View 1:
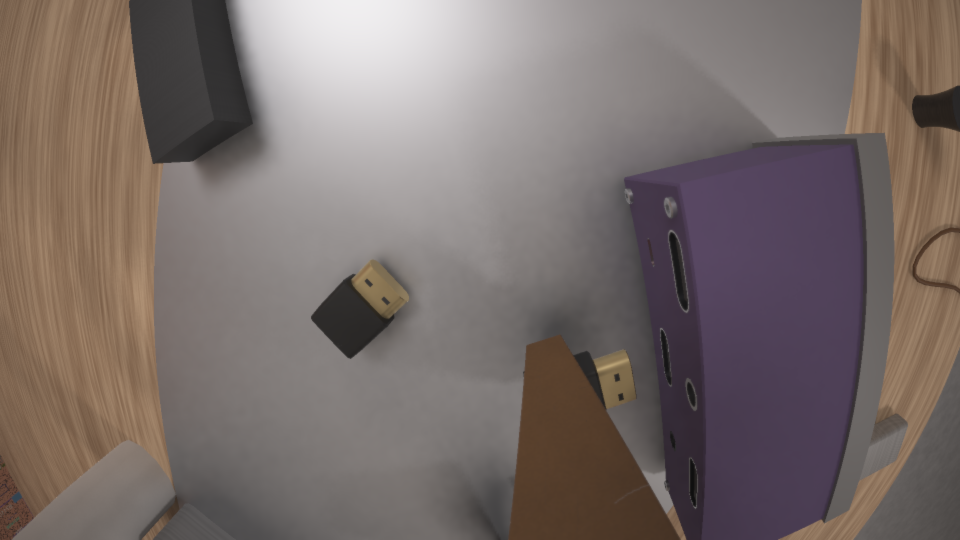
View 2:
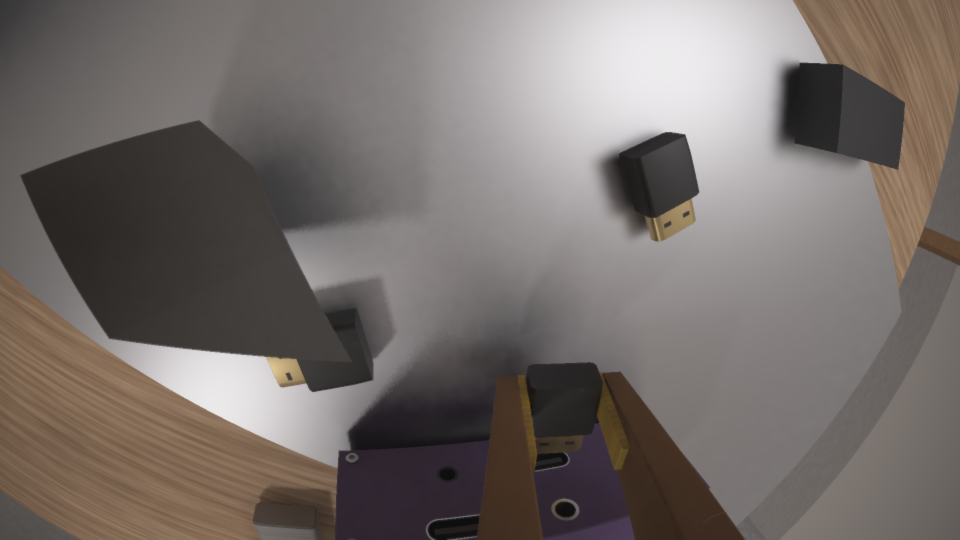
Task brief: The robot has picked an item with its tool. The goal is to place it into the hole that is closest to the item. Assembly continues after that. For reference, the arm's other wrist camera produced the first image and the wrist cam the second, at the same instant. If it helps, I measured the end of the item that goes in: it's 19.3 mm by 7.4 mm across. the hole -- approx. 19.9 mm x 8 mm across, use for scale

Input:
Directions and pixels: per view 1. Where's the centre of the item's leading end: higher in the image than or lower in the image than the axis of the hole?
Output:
lower

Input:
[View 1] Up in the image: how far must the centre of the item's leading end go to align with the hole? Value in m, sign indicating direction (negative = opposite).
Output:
+0.0022

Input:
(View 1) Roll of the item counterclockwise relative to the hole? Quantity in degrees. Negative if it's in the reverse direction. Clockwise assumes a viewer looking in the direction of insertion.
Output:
-12

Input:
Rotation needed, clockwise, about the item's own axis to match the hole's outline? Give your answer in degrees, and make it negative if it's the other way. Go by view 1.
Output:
-12

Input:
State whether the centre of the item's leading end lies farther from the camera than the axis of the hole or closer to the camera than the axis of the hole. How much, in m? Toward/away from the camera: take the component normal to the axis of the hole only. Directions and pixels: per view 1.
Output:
0.0042 m closer

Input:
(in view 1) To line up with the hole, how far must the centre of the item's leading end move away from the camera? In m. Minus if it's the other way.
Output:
+0.0042
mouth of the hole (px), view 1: (666, 357)
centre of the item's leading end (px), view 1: (630, 374)
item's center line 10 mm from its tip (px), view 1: (600, 385)
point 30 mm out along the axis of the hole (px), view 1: (577, 381)
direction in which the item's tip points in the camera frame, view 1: [0.94, -0.31, -0.14]
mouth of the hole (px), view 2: (542, 461)
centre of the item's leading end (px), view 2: (553, 445)
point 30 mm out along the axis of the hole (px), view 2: (555, 400)
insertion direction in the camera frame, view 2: [-0.05, 0.93, 0.36]
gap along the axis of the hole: 0.0133 m
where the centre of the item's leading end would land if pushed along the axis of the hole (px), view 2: (547, 470)
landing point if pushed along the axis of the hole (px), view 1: (670, 363)
